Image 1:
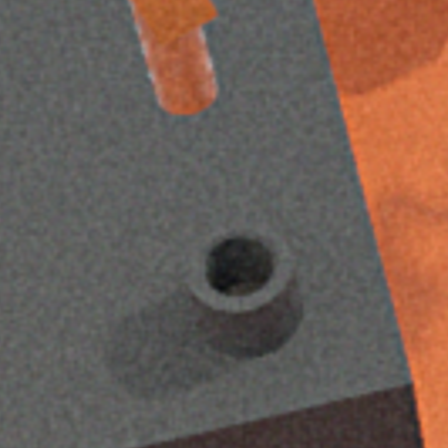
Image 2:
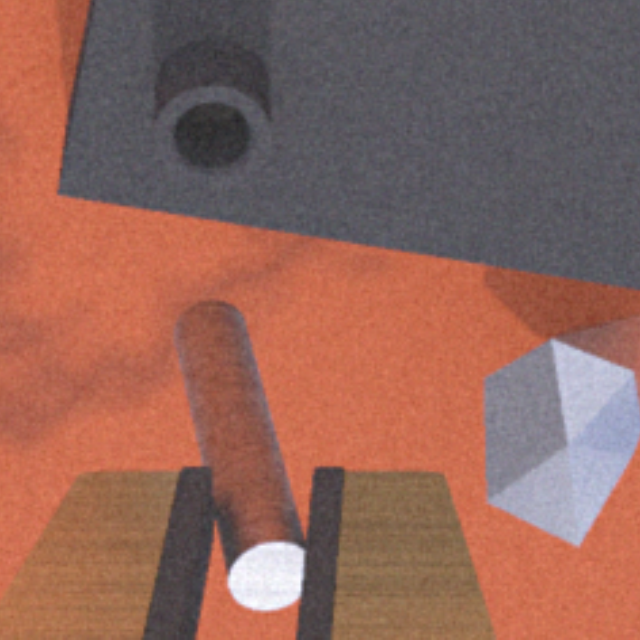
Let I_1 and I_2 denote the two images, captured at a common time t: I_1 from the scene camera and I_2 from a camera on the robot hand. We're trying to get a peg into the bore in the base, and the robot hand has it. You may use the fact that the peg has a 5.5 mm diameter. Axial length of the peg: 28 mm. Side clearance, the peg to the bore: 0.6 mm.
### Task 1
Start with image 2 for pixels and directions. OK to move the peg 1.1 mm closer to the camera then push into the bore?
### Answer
Not yet. That move goes the wrong way. Tilt the peg's tail end 8° left, pivoting on its leading end. Shift the peg 1.1 mm farther from the camera. Then push it straight in.
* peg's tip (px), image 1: [186, 91]
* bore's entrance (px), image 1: [238, 264]
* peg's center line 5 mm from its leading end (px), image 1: [176, 54]
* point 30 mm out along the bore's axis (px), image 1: [199, 92]
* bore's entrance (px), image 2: [212, 138]
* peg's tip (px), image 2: [209, 330]
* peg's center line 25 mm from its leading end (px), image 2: [263, 546]
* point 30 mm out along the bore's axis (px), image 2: [210, 334]
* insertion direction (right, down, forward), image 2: [-0.08, -0.44, 0.89]
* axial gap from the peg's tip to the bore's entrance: 31.0 mm
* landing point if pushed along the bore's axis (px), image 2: [211, 127]
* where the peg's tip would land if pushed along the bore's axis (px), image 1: [227, 269]
